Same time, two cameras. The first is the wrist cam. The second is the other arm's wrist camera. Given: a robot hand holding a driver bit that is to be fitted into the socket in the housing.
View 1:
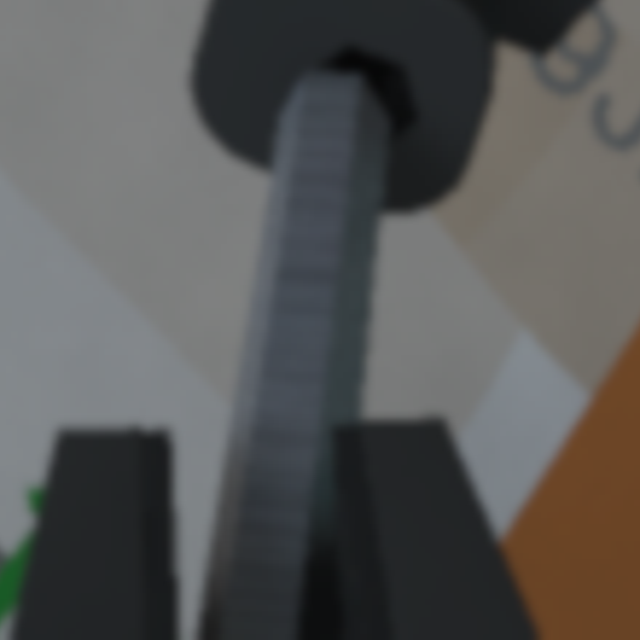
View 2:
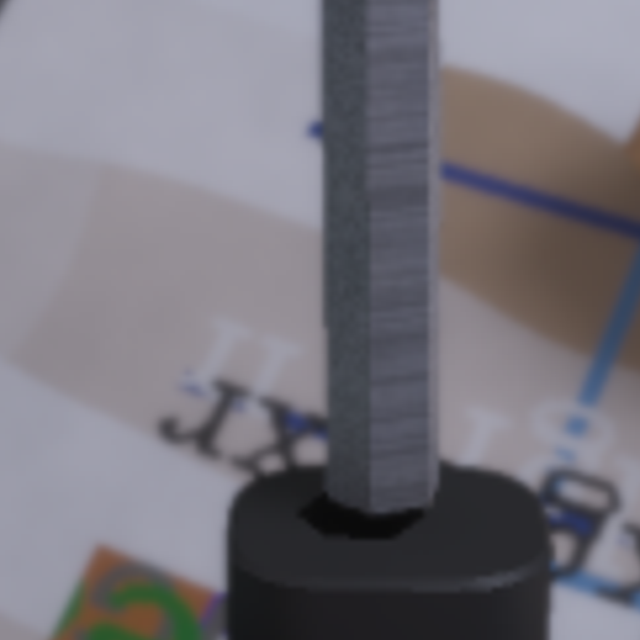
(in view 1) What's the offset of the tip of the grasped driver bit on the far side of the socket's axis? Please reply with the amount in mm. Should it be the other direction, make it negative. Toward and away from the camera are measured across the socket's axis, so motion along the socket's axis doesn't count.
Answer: +1.1

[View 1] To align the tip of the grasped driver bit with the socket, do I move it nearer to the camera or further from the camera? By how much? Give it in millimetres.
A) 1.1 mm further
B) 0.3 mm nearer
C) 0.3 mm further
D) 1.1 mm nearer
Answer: D

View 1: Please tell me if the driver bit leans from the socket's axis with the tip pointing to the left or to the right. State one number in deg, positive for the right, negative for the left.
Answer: -1

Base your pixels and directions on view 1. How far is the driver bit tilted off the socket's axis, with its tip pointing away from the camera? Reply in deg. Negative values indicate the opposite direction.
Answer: +1

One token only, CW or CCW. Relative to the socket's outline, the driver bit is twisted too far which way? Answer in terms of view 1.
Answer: CCW

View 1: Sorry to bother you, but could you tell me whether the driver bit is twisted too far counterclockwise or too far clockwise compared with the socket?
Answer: Counterclockwise
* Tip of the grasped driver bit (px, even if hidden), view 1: [335, 114]
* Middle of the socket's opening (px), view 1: [362, 98]
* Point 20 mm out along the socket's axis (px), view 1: [327, 319]
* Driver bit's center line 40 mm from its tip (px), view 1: [269, 626]
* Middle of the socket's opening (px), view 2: [360, 513]
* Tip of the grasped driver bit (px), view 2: [383, 494]
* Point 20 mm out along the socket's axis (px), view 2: [365, 184]
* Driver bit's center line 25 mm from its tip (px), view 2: [380, 82]
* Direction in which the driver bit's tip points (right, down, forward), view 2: [0.01, 0.99, 0.15]
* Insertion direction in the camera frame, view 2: [-0.02, 0.99, 0.12]
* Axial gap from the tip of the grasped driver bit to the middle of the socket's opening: 0.7 mm
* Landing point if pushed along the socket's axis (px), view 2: [383, 505]
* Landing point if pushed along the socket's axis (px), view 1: [336, 107]
